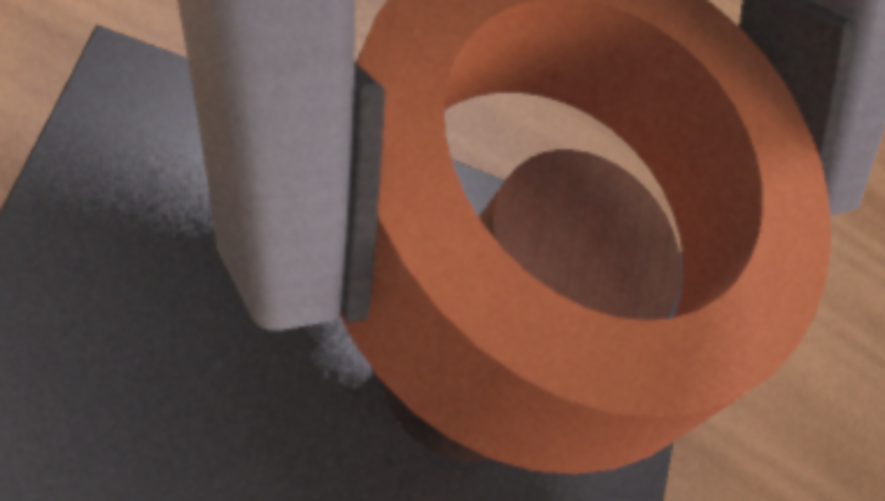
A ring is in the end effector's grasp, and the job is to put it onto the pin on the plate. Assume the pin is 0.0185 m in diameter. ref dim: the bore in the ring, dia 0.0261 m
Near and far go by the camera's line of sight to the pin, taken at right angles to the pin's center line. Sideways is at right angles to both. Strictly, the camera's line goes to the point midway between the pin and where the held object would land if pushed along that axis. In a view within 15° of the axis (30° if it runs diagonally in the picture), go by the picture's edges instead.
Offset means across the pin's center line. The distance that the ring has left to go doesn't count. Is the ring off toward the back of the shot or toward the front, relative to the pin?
Toward the front
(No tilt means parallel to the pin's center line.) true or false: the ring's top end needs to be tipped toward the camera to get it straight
false
